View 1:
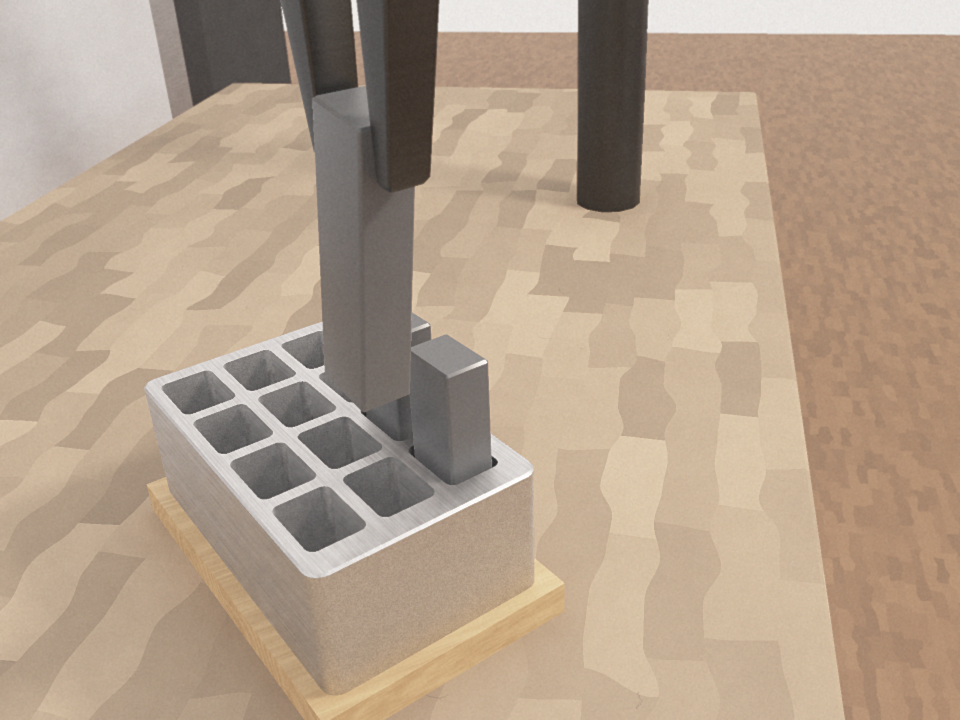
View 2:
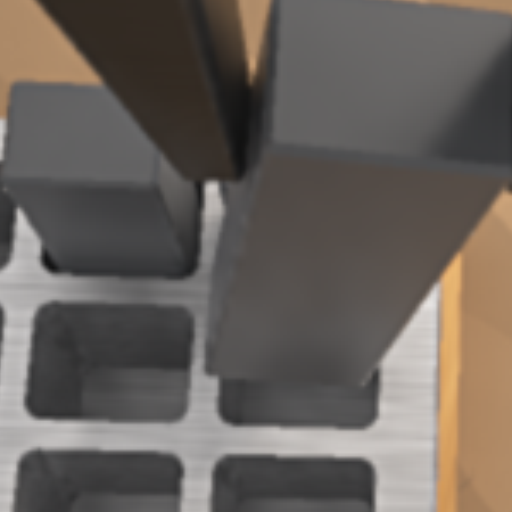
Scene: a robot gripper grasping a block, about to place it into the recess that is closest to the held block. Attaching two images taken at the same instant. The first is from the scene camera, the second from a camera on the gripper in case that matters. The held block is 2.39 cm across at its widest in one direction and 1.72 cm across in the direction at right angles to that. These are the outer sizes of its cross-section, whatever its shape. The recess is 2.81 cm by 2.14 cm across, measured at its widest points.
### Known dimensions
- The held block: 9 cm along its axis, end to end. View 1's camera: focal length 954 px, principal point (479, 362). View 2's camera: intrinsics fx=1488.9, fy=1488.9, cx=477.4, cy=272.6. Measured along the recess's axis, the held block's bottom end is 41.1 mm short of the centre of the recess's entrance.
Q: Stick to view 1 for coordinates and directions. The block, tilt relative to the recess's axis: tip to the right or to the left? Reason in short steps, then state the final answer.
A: Tip at (366, 384)
50 mm back along its center line: (365, 243)
If it were straight, that would be at (349, 232)
The difference has a component of 14.1 px to the right
At about 3.6 px/mm, that's 14.1 / 3.6 = 3.9 mm
Its upper end leans asin(3.9 / 50) = 4° that way, so its tip points to the left
Answer: left
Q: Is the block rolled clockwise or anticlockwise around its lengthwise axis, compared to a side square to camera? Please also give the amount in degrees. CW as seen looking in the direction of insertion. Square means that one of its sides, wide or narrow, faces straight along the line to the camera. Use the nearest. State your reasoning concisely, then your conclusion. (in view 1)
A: Across its tip, its midline runs from (344, 392) to (388, 375)
Square to the camera, that would run from (341, 384) to (392, 383)
So it's rolled about 31° anticlockwise
Answer: anticlockwise, 31 degrees
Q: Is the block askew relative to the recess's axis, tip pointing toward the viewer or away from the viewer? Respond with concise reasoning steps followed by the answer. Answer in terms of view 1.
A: If it were straight, the block would be seen about 59° from end-on
It's seen about 51° from end-on
Its upper end leans 59 - 51 = 8° toward the viewer, so its tip points away from the viewer
Answer: away
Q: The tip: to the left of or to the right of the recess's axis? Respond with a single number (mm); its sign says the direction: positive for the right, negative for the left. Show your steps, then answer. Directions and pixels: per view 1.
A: Tip at (366, 384), recess at (388, 485)
Gap along the axis ≈ 41.1 mm
Pushed straight in, it lands at (378, 490)
Its miss has a component of 10.1 px to the left
Scale that way ≈ 3.04 px/mm
Offset = 10.1 / 3.04 = 3.3 mm
Answer: -3.3
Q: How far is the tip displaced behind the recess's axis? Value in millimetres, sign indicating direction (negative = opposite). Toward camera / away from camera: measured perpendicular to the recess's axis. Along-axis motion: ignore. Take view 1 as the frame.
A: -1.9
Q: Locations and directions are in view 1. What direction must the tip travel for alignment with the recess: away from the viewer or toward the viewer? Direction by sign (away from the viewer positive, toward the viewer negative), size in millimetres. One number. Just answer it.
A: 1.9
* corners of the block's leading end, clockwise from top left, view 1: (326, 373), (369, 357), (407, 395), (363, 412)
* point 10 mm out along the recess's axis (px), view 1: (385, 461)
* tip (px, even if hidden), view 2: (288, 327)
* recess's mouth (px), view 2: (300, 368)
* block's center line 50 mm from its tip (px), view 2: (336, 217)
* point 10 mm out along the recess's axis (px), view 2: (297, 354)
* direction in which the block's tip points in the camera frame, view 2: [-0.23, 0.29, 0.93]
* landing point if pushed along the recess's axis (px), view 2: (299, 389)
